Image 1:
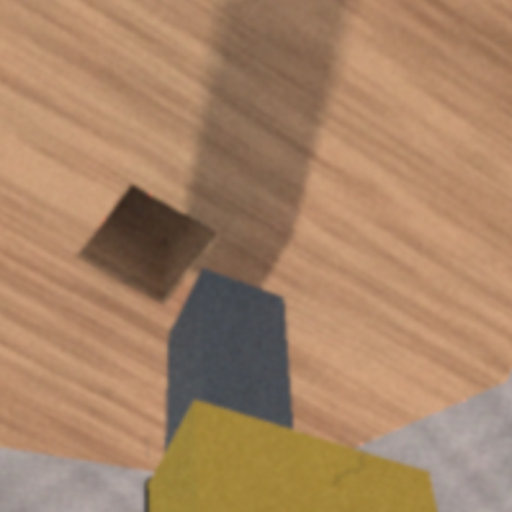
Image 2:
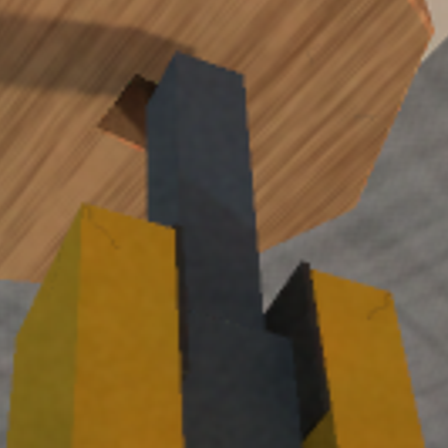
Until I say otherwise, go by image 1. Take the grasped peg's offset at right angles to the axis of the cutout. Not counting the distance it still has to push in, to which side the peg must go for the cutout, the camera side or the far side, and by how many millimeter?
To the camera side, 4.3 mm.
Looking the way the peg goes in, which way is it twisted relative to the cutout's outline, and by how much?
Counterclockwise, 11°
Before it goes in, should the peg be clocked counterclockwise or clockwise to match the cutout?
clockwise
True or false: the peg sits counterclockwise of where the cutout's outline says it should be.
True.
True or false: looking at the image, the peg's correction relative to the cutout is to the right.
False
